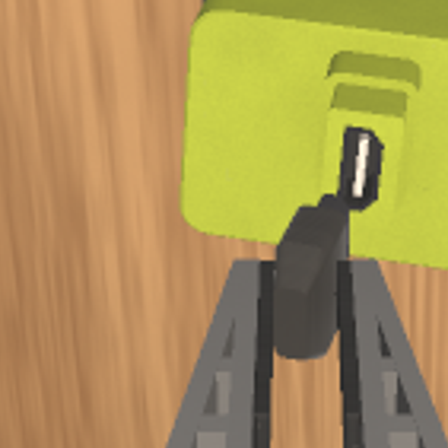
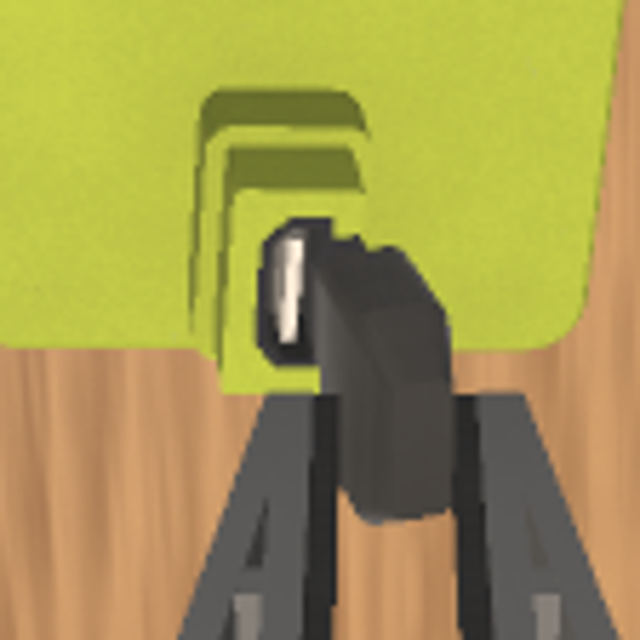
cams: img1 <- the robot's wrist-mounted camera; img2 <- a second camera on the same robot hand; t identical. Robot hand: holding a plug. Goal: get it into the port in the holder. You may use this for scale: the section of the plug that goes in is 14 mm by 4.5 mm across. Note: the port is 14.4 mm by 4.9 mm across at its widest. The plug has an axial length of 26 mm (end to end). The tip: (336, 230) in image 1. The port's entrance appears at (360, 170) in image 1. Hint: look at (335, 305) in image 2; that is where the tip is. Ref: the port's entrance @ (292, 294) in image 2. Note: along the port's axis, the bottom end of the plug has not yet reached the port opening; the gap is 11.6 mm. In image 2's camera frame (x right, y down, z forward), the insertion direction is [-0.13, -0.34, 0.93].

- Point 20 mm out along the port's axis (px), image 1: (349, 232)
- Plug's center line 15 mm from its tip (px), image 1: (311, 281)
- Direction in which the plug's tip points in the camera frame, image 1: [0.29, -0.38, 0.88]
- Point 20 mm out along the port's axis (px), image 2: (315, 403)
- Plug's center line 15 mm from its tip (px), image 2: (382, 384)
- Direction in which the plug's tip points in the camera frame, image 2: [-0.29, -0.31, 0.90]
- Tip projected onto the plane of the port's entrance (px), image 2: (320, 246)
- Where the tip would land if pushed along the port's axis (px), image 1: (343, 194)

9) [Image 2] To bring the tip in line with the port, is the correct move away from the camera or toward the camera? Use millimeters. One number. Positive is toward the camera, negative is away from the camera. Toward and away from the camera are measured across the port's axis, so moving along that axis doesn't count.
-4

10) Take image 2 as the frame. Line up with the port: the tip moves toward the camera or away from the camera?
Away

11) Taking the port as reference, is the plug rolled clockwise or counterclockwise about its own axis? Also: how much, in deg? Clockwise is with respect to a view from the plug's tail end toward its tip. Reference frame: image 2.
Counterclockwise, 5°

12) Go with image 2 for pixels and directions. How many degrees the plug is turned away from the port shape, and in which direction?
5° counterclockwise

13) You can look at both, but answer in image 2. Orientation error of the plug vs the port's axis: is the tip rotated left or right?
Left

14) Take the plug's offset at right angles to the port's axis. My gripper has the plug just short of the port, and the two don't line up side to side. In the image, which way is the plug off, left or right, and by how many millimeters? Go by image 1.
Left, 2 mm

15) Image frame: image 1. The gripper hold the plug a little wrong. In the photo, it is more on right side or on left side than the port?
Left side
